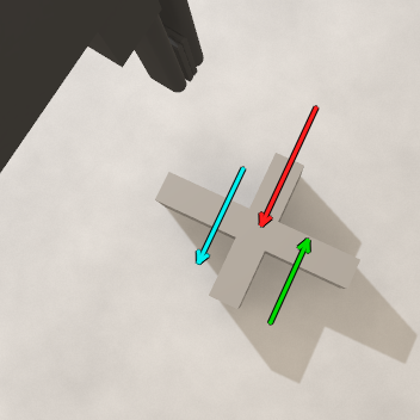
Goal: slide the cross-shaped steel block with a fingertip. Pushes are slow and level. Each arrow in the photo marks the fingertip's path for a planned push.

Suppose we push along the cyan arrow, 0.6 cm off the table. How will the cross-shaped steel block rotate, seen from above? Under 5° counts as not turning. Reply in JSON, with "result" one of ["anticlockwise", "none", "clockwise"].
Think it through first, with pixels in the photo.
The push goes from (243, 168) to (198, 262).
In the photo, it goes mostly down.
The center of mass is at (257, 232).
The push's line passes left of the center of mass.
Pushing down, left of the center of mass, turns it counterclockwise.
Answer: {"result": "anticlockwise"}
